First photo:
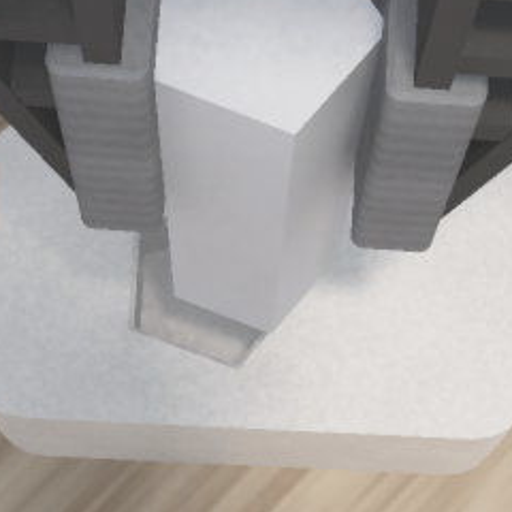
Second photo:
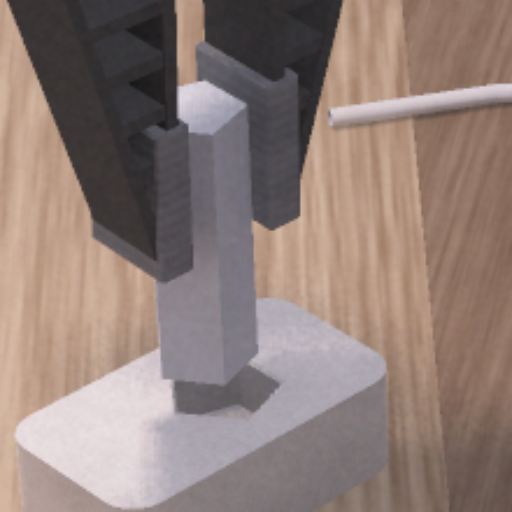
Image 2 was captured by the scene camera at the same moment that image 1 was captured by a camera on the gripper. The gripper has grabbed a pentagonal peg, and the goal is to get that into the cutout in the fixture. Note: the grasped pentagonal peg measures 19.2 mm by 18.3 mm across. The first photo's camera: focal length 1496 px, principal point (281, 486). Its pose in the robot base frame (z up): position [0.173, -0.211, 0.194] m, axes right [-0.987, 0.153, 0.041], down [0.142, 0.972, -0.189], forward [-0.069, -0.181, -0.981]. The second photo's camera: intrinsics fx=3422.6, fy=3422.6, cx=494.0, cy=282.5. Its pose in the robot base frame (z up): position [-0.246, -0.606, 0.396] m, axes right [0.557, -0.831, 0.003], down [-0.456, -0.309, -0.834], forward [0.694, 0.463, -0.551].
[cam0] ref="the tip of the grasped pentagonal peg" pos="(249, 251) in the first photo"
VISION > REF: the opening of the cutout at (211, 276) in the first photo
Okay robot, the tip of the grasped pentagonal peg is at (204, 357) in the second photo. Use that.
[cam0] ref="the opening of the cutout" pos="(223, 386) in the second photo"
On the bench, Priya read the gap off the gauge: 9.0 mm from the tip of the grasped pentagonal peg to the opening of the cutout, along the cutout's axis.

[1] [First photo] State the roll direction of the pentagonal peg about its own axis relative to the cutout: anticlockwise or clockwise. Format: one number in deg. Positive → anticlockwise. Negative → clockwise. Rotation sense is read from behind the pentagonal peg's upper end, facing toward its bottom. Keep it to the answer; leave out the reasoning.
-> -1

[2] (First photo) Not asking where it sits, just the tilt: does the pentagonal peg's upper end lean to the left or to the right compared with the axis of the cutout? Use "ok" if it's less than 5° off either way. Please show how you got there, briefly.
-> Bottom at (249, 251)
50 mm back along its center line: (261, 42)
If it were straight, that would be at (261, 42)
The difference has a component of 0.0 px to the right
At about 12.21 px/mm, that's 0.0 / 12.21 = 0.0 mm
Its upper end leans asin(0.0 / 50) = 0° that way
Answer: ok
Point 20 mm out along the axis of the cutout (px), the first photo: (210, 216)
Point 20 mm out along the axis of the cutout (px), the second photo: (218, 298)
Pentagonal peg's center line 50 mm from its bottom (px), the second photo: (192, 127)
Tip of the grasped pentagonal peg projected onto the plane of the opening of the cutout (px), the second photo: (206, 396)
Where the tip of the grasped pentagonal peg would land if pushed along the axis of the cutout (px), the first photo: (248, 277)
